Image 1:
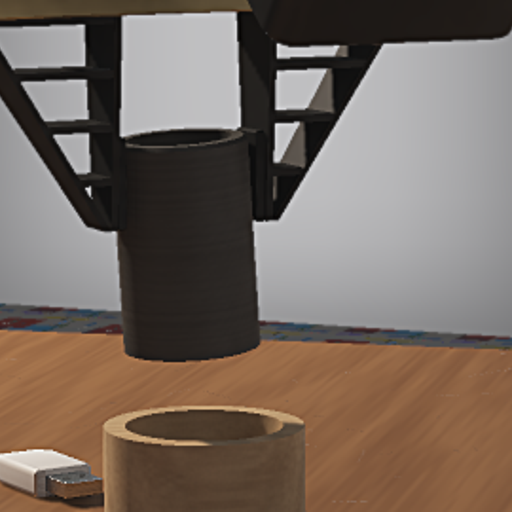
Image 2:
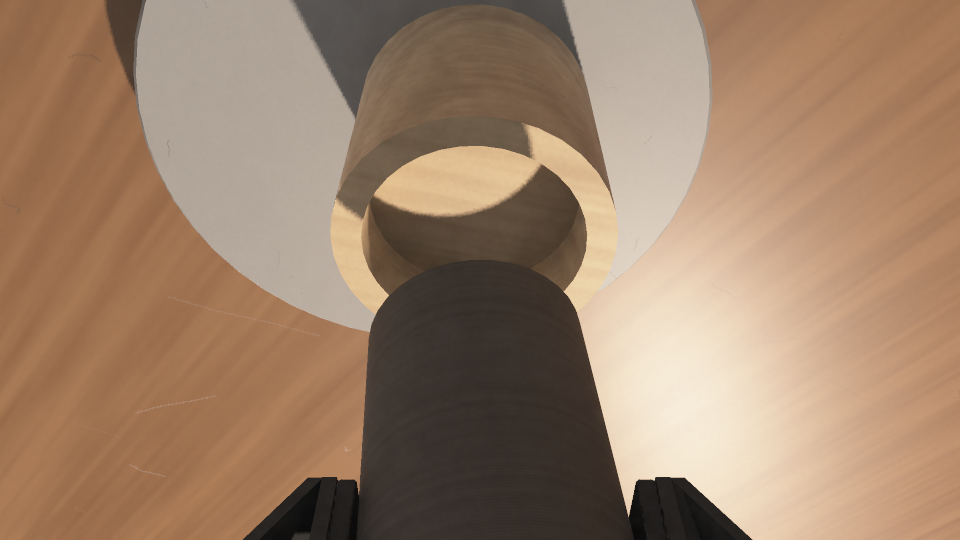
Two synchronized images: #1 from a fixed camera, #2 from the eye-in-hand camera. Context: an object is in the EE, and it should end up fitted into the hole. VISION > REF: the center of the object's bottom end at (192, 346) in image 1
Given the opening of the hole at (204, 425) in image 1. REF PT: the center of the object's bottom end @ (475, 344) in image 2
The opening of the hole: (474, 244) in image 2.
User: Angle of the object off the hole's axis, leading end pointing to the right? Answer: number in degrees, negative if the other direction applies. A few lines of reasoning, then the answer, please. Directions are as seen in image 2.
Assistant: Leading end at (475, 344)
30 mm back along its center line: (492, 523)
If it were straight, that would be at (474, 527)
The difference has a component of 17.6 px to the right
At about 8.69 px/mm, that's 17.6 / 8.69 = 2.0 mm
Its tail end leans asin(2.0 / 30) = 4° that way, so its leading end points to the left
Answer: -4
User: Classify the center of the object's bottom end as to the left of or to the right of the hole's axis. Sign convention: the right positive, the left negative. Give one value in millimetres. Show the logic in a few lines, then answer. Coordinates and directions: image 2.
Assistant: Leading end at (475, 344), hole at (474, 244)
Gap along the axis ≈ 16.9 mm
Pushed straight in, it lands at (476, 270)
Its miss has a component of 2.0 px to the right
Scale that way ≈ 6.29 px/mm
Offset = 2.0 / 6.29 = 0.3 mm
Answer: 0.3
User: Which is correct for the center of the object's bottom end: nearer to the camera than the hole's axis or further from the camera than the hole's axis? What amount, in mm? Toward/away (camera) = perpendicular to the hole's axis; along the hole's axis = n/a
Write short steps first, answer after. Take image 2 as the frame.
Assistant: Image 2: leading end at (475, 344), hole at (474, 244)
Image 1: leading end at (192, 346), hole at (204, 425)
Let g be the gap along the axis, d the offset away from image 2's camera, and s the offset to the right in image 2
s ≈ 0.3 mm
In image 2 it looks 14.4 mm out along the axis: 0.61 g + 0.8 d = 14.4
In image 1 it looks 17.5 mm out along the axis: 0.98 g + 0.18 d - 0.08 s = 17.5
Solving: g = 16.9 mm, d = 5.1 mm
Answer: further, 5.1 mm
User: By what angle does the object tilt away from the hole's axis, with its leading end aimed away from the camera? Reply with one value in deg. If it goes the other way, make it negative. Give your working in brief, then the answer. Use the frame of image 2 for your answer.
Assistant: If it were straight, the object would be seen about 44° from end-on
It's seen about 43° from end-on
Its tail end leans 44 - 43 = 1° nearer to the camera, so its leading end points further from the camera
Answer: 1
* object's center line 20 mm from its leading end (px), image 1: (186, 258)
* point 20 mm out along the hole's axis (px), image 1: (203, 335)
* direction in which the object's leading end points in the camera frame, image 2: [-0.07, -0.61, 0.79]
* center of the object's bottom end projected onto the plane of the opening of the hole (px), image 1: (193, 420)
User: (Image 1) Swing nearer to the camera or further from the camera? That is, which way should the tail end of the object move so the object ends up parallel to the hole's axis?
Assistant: further
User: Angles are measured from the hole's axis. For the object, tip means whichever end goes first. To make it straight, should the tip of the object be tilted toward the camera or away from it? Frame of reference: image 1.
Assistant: The tip should be tilted 3° toward the camera.
